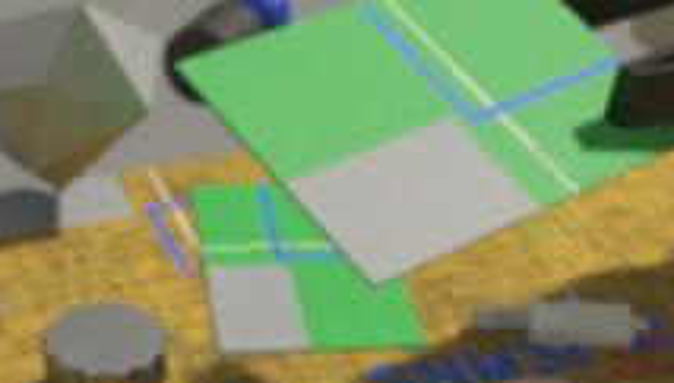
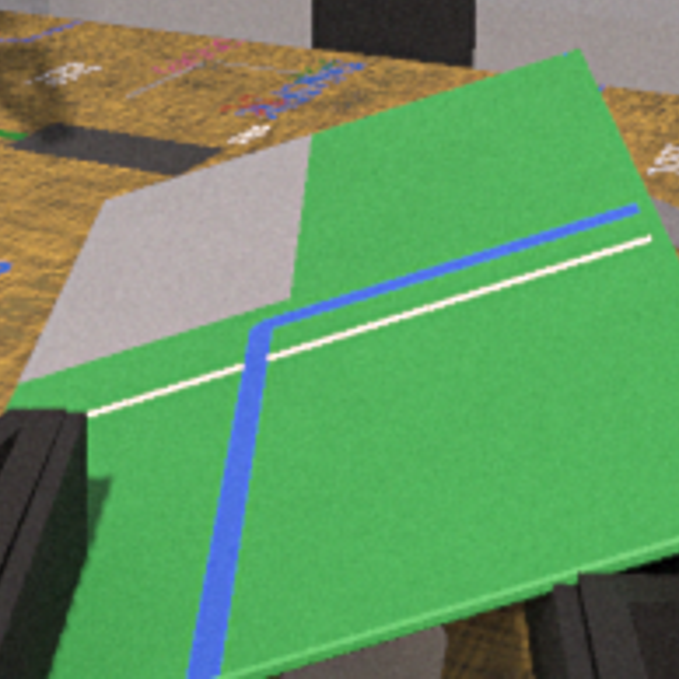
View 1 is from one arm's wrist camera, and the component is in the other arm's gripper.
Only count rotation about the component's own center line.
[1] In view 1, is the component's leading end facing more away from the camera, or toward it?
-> toward
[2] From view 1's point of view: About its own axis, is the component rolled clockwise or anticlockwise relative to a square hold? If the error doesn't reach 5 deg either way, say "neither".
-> clockwise
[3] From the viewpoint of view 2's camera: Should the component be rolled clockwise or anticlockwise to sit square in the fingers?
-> clockwise
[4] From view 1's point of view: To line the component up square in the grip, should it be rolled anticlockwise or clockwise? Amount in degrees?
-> anticlockwise, 20 deg
